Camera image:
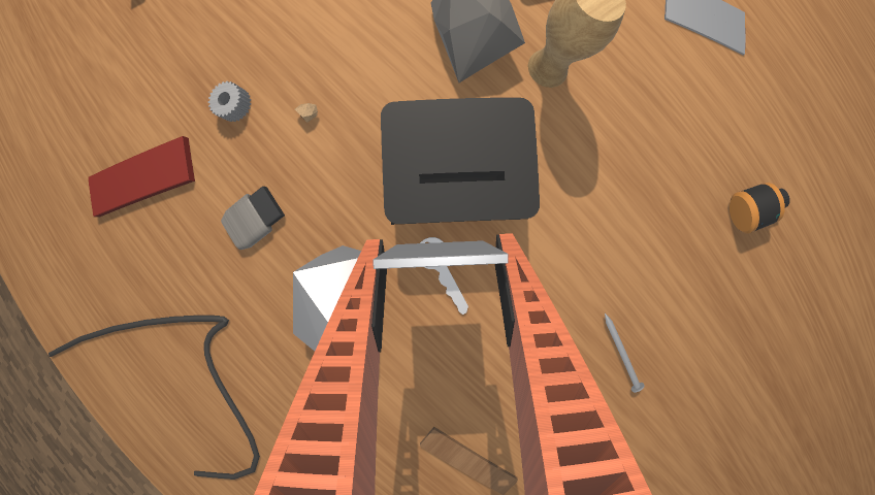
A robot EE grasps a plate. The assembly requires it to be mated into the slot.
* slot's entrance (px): (462, 177)
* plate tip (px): (439, 245)
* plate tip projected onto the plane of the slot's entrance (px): (439, 244)
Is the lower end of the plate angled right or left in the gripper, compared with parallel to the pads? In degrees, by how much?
0.0°
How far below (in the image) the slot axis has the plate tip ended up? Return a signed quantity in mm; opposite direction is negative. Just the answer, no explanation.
32
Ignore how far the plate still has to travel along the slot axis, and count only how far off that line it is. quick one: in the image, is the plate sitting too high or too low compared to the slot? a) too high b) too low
b
